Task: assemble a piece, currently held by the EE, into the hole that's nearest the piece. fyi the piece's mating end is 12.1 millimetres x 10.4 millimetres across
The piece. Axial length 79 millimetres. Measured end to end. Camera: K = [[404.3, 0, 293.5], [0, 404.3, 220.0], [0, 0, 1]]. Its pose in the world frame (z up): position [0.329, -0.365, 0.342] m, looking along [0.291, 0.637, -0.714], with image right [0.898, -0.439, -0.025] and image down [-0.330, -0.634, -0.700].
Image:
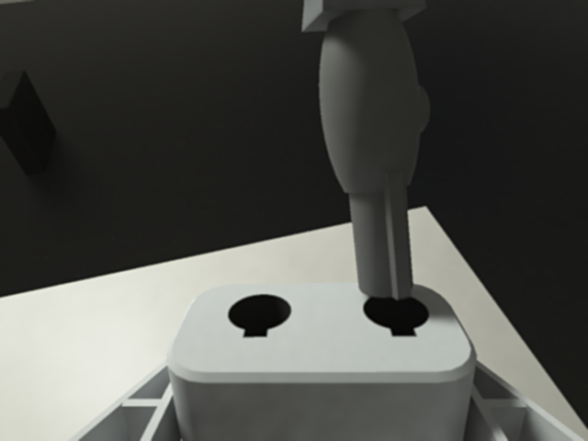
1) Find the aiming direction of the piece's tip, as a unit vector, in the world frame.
[-0.16, -0.56, -0.81]
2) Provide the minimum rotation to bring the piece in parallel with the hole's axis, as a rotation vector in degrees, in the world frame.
[12, 0, -2]
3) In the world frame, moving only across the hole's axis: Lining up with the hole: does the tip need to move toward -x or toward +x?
-x
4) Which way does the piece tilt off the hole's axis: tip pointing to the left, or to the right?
Right
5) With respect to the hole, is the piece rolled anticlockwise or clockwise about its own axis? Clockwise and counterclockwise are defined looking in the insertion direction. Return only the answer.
Anticlockwise
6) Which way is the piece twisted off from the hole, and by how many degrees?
Counterclockwise, 19°
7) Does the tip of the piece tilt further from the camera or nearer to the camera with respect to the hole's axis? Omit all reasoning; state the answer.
Nearer
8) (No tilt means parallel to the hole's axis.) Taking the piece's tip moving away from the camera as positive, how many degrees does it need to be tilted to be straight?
10°
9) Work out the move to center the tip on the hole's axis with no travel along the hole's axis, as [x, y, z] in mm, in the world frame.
[-1.3, -4.6, 2.1]
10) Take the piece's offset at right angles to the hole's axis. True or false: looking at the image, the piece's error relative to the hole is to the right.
False
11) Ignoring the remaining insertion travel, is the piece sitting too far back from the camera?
Yes.
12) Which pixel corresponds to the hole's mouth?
(395, 310)
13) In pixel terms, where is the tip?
(385, 287)
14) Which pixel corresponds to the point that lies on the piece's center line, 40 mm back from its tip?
(366, 72)
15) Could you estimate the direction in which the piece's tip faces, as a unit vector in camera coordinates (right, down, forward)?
[0.12, 0.98, 0.18]
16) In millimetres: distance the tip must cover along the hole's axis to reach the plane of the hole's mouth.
1.7 mm
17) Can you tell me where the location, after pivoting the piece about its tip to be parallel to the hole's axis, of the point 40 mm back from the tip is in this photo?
(398, 66)
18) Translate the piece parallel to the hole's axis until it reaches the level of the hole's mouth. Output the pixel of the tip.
(385, 295)
